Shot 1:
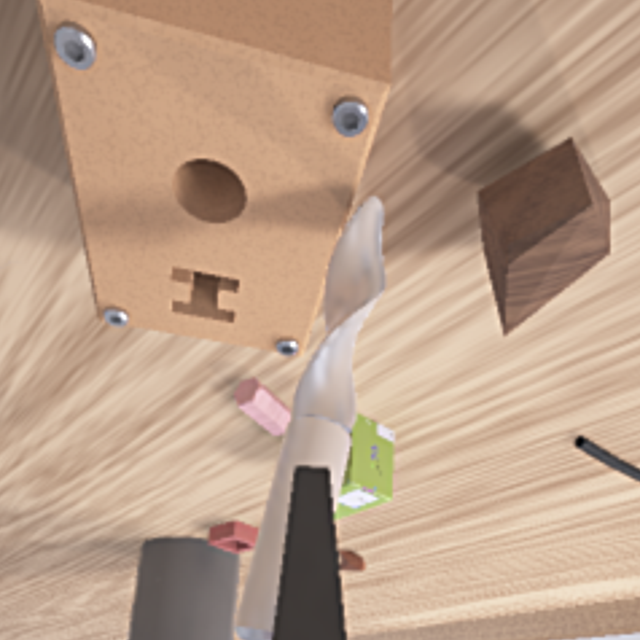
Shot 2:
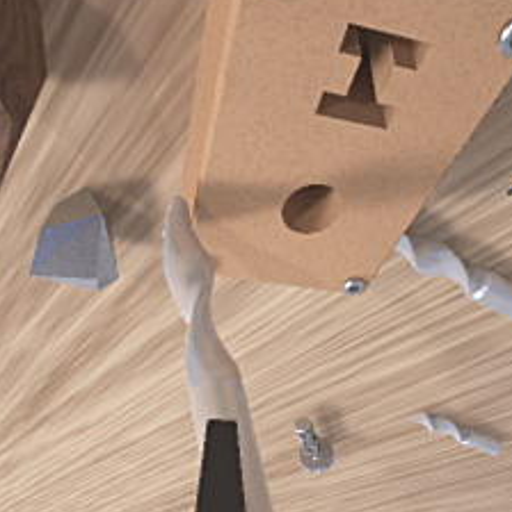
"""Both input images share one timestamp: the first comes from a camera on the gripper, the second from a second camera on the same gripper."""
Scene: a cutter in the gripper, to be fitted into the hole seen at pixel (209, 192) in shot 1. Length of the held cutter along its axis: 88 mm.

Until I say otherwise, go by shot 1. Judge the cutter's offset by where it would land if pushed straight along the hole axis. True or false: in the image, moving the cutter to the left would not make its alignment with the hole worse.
True

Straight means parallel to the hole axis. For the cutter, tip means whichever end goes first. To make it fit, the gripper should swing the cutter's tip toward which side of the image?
Left

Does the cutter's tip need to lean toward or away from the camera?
It needs to lean away from the camera.

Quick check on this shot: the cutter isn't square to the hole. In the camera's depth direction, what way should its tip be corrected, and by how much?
Away from the camera, 2°

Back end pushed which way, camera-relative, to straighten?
Toward the camera.
